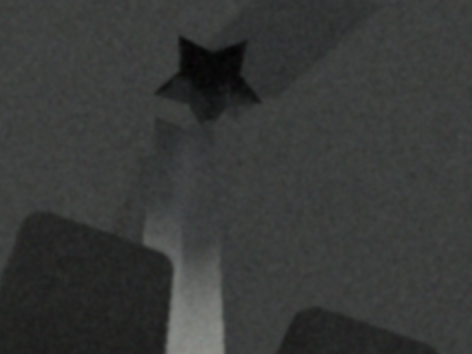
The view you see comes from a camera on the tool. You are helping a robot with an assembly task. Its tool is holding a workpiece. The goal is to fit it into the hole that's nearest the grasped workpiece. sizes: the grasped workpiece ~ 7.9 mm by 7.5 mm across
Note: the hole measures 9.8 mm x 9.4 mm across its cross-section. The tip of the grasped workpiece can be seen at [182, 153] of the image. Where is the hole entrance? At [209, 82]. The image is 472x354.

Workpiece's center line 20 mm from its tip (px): [180, 254]
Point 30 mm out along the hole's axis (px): [200, 243]
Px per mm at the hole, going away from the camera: 10.6
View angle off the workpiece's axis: 20.2°
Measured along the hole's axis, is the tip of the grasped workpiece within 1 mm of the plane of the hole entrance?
No
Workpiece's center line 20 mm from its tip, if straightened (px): [171, 271]
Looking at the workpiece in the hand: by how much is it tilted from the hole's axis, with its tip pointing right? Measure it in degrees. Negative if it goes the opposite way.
-1.4
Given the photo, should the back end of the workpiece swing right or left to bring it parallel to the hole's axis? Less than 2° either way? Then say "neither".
neither
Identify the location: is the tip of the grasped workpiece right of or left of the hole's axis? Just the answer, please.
Left
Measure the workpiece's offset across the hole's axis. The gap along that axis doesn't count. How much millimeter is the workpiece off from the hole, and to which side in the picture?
1.8 mm to the left
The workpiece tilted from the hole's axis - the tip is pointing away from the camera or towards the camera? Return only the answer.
Away
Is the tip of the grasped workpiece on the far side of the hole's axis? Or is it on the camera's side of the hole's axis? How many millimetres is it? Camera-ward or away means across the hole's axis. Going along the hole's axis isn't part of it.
3.8 mm to the far side
